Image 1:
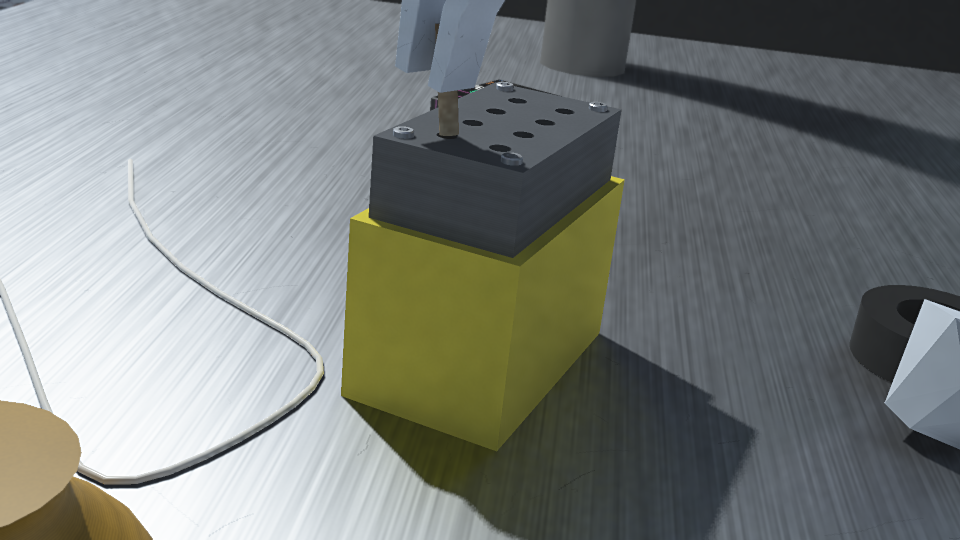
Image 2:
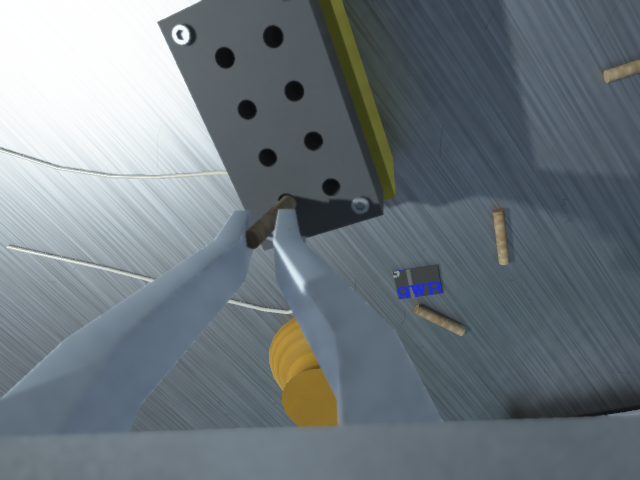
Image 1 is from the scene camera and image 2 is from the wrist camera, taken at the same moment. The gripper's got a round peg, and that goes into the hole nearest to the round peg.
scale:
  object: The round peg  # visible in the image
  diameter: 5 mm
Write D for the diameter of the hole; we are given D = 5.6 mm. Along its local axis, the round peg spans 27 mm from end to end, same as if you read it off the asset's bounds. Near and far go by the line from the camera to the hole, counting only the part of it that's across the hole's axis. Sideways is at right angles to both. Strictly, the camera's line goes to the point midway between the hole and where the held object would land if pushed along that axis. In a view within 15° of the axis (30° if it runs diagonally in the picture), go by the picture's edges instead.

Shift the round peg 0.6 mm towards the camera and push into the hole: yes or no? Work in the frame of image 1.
No. That move goes the wrong way. Swing the round peg's rear end 7.2° right and 6.8° towards the camera, pivoting on its tip. Move the round peg 0.6 mm away from the camera. Then slide it straight in.
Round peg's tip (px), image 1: (449, 134)
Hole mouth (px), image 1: (447, 135)
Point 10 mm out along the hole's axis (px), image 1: (450, 97)
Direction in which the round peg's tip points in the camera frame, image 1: [0.03, 0.95, 0.30]
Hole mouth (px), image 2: (286, 201)
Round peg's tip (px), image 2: (288, 203)
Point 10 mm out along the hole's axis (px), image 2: (280, 213)
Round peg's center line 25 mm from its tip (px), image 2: (254, 236)
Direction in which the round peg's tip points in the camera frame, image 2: [0.29, -0.42, 0.86]
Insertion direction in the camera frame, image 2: [0.13, -0.42, 0.90]
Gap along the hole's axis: 0.6 mm
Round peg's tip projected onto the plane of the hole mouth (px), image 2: (289, 202)
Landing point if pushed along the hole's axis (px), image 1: (449, 136)

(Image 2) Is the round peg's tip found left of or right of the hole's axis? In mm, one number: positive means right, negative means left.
0.7

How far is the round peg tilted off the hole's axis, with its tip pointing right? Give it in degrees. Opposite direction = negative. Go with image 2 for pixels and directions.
8.5

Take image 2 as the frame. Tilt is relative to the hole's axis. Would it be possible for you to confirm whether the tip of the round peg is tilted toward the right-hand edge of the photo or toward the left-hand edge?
It is tilted toward the right-hand edge.
